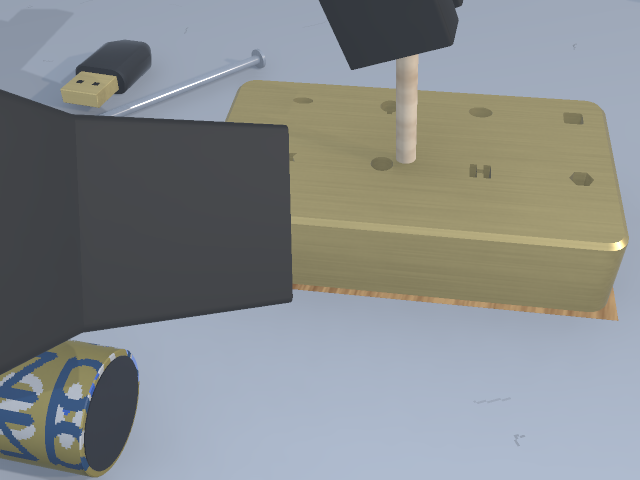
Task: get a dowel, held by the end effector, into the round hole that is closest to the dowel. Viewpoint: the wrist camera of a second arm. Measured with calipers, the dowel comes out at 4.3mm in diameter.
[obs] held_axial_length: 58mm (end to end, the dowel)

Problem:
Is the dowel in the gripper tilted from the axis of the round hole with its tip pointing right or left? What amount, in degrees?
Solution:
Right, 2.4 degrees
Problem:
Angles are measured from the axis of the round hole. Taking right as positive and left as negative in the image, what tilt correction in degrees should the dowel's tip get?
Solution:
-2.4°
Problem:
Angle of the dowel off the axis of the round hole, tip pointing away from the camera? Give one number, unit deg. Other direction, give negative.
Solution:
-2.3
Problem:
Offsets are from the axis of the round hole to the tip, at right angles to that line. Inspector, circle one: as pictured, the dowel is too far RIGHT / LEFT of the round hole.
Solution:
Right
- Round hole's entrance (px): [381, 163]
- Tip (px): [405, 157]
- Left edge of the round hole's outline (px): [370, 163]
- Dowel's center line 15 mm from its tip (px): [406, 96]
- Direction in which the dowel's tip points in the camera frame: [0.06, 0.75, 0.66]
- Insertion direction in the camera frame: [0.02, 0.72, 0.70]
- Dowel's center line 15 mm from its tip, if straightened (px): [409, 98]
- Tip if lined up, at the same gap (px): [382, 158]
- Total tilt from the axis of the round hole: 3.4 degrees
